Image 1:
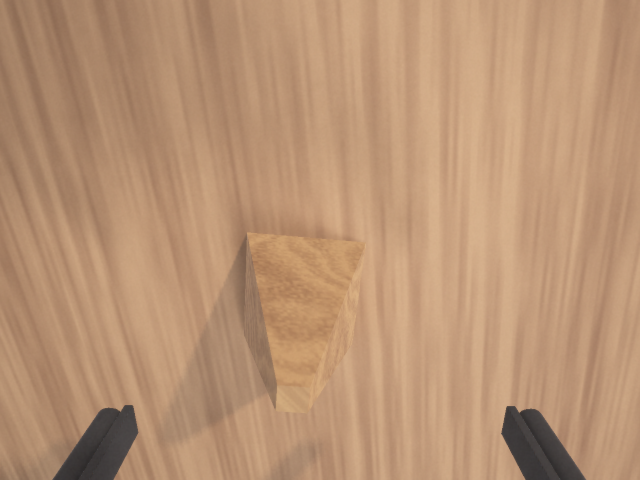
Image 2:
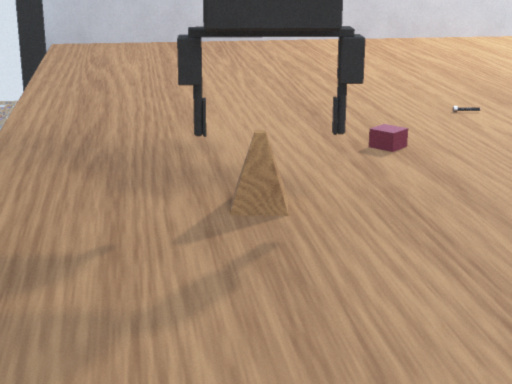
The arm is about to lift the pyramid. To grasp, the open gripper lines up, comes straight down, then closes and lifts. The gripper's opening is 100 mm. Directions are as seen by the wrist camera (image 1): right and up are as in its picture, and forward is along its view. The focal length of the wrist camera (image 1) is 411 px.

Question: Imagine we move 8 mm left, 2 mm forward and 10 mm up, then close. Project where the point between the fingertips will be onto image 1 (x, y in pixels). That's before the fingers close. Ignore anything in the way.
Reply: [291, 380]

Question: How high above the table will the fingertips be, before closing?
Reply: 56 mm

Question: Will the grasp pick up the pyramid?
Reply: Yes.

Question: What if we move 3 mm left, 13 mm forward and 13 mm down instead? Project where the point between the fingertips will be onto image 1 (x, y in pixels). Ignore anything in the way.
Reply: [311, 442]
